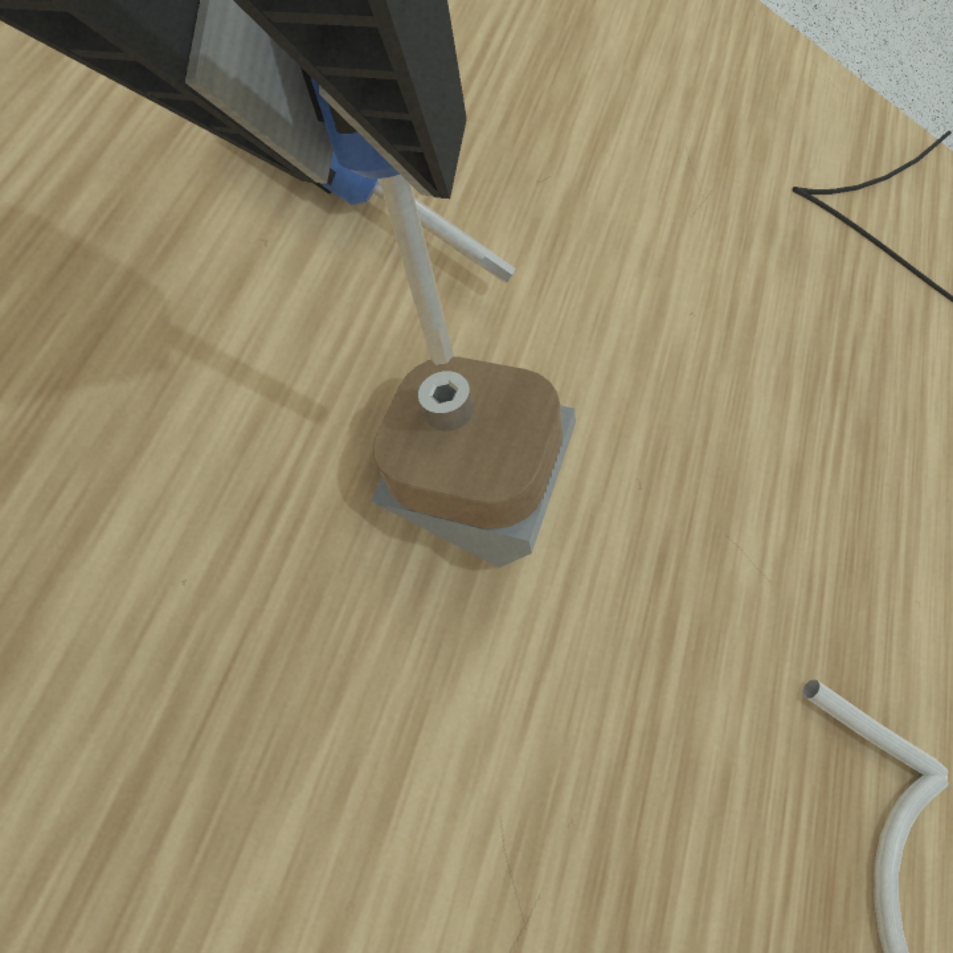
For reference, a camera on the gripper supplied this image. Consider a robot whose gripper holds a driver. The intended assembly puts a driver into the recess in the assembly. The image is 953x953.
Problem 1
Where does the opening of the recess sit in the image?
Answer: (443, 391)
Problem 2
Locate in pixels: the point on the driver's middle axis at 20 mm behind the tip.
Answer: (422, 284)
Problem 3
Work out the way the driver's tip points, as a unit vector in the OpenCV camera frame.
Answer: [0.17, 0.65, 0.74]
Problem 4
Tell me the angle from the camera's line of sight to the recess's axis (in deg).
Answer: 39
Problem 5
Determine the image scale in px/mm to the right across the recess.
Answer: 4.1
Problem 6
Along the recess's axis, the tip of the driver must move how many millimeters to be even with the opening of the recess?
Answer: 13.5 mm
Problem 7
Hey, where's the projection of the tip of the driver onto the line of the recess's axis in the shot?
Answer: (432, 356)
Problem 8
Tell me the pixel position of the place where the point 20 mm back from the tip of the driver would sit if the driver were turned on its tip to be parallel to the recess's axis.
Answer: (424, 295)
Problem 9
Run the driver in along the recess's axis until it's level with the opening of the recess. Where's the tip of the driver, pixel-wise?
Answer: (452, 393)
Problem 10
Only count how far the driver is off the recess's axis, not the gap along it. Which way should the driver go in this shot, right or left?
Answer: It should go left.
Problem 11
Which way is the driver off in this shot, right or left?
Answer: It's off to the right.
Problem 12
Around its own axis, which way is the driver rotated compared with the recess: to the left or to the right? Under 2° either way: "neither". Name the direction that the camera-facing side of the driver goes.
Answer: Left
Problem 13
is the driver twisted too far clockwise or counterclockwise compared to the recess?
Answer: clockwise
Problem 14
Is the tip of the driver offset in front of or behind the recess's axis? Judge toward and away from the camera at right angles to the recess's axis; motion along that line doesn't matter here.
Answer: In front
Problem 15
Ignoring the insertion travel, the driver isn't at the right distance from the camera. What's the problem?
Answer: It's too close to the camera.
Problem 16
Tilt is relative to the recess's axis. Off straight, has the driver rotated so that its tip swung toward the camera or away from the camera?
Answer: Toward the camera
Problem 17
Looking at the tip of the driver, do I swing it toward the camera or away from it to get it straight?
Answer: Away
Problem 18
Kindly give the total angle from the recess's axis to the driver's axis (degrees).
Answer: 11
